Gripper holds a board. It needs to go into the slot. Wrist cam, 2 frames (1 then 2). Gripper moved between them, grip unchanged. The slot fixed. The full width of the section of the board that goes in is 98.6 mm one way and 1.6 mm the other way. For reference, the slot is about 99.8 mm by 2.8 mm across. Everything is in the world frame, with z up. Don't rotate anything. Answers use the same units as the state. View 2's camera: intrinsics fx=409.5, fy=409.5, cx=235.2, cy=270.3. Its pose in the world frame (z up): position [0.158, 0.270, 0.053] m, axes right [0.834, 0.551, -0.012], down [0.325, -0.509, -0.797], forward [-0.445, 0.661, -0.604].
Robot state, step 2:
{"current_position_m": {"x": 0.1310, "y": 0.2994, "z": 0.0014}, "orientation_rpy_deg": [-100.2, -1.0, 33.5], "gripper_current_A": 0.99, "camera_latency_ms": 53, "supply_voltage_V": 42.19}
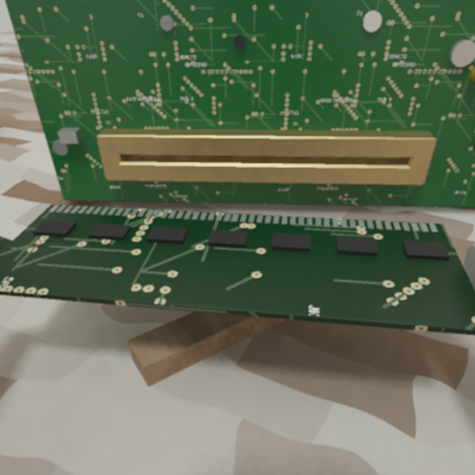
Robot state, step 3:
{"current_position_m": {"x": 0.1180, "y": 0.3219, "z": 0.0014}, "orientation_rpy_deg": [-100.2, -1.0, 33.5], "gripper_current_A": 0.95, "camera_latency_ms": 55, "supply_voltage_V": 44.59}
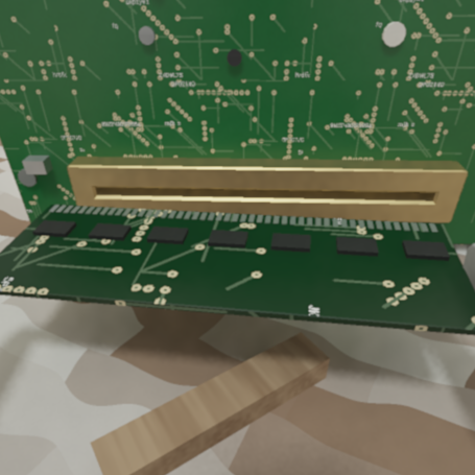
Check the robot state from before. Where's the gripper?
{"x": 0.1180, "y": 0.3219, "z": 0.0014}
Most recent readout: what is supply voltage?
44.59 V
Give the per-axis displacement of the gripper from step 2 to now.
{"x": -0.0130, "y": 0.0225, "z": 0.0000}
